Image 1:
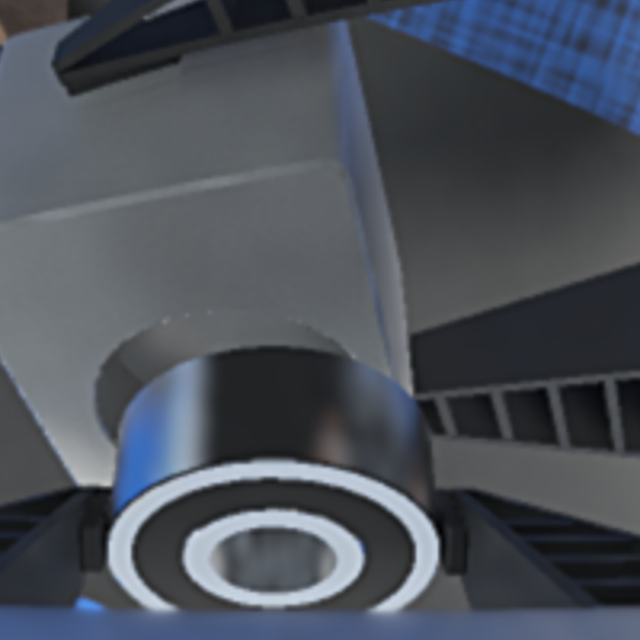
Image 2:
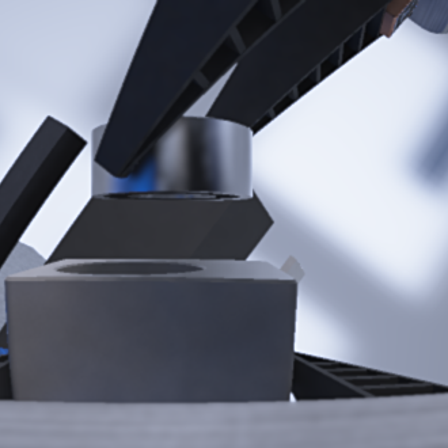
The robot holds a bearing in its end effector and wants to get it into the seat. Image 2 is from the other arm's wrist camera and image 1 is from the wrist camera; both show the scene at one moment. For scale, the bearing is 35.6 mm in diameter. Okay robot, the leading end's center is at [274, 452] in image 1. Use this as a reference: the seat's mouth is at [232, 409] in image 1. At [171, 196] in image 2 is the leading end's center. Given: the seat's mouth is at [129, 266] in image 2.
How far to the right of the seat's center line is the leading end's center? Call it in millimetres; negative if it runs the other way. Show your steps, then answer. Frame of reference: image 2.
Leading end at [171, 196], seat at [129, 266]
Gap along the axis ≈ 16.6 mm
Pushed straight in, it lands at [171, 270]
Its miss has a component of 41.8 px right
Scale that way ≈ 4.29 px/mm
Offset = 41.8 / 4.29 = 9.7 mm
Answer: 9.7
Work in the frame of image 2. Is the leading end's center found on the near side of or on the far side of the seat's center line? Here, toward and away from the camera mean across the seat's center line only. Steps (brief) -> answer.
Image 2: leading end at [171, 196], seat at [129, 266]
Image 1: leading end at [274, 452], seat at [232, 409]
Let g be the gap along the axis, d the offset away from image 2's camera, and s the offset to the right in image 2
s ≈ 9.7 mm
In image 2 it looks 15.6 mm out along the axis: 1.0 g + 0.09 d = 15.6
In image 1 it looks 4.9 mm across the axis (right is positive): -0.92 d - 0.39 s = 4.9
Solving: g = 16.4 mm, d = -9.4 mm
Answer: near side
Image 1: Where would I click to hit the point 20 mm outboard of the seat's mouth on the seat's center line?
[227, 537]
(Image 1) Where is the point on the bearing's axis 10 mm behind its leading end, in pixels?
[273, 526]
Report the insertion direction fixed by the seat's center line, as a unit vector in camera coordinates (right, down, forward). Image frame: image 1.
[-0.01, -0.79, 0.61]
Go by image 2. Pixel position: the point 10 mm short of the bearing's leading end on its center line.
[171, 152]
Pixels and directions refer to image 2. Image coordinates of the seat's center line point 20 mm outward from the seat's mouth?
[129, 184]
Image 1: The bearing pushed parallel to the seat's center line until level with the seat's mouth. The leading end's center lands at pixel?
[275, 345]
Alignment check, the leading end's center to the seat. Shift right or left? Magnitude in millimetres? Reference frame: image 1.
5.2 mm left
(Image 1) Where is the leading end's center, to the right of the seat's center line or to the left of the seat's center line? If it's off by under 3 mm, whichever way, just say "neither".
right
